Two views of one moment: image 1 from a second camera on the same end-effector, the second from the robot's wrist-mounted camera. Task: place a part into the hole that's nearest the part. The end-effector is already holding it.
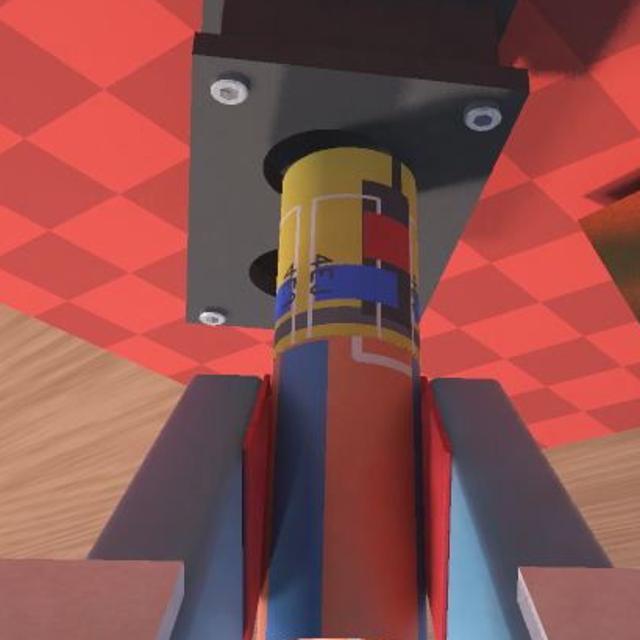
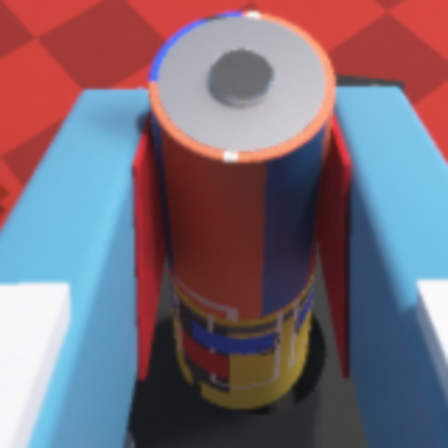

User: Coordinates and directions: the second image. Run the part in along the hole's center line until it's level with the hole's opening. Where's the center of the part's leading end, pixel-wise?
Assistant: [241, 352]

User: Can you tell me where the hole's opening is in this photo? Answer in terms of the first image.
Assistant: [329, 171]

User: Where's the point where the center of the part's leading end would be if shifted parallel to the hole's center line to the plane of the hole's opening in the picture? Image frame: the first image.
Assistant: [349, 168]

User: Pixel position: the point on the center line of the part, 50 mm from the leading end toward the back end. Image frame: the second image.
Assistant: [241, 176]

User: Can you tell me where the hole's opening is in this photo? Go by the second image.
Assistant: [260, 347]

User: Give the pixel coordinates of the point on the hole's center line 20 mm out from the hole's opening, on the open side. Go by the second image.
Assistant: [262, 292]

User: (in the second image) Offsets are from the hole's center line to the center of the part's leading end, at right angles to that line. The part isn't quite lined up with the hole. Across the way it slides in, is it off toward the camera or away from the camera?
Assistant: toward

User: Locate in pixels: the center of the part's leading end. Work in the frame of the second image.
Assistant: [241, 343]

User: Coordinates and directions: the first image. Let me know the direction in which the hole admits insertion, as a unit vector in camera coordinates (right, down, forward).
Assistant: [0.02, -0.86, 0.51]

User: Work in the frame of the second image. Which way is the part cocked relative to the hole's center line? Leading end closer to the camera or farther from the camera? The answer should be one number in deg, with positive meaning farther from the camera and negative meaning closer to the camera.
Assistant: 0

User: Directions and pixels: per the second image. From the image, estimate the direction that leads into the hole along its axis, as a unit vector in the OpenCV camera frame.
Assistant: [0.01, 0.69, 0.73]

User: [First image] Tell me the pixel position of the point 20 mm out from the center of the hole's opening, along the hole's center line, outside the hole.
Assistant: [326, 279]

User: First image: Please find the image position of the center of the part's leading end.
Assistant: [349, 185]

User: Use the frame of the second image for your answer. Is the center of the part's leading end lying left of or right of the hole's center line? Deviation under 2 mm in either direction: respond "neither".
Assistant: Left

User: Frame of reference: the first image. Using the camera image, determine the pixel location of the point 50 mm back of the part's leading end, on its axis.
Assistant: [344, 496]

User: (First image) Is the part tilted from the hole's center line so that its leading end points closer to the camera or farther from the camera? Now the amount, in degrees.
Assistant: 0 degrees
